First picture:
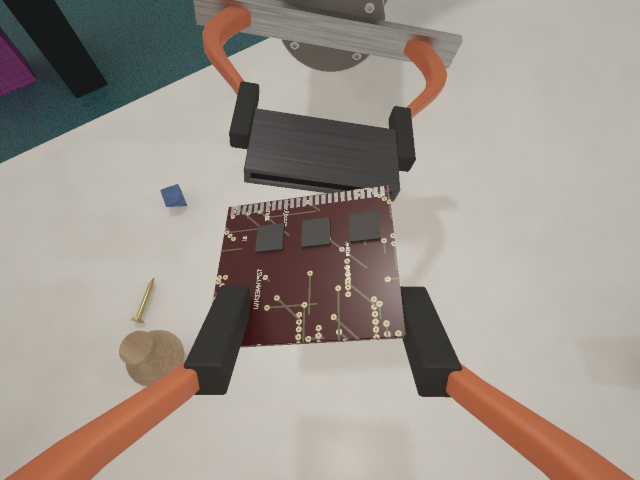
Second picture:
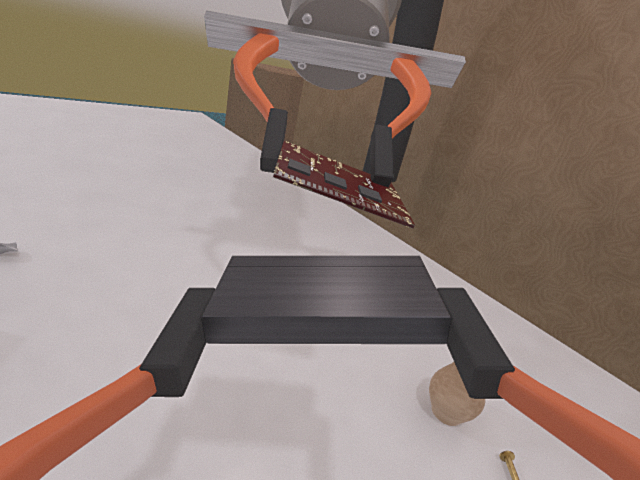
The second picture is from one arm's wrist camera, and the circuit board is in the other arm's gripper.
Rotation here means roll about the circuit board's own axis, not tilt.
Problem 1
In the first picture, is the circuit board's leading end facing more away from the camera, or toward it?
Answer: away
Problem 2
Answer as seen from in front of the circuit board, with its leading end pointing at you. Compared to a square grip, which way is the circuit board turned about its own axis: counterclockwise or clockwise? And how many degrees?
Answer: 13 degrees clockwise
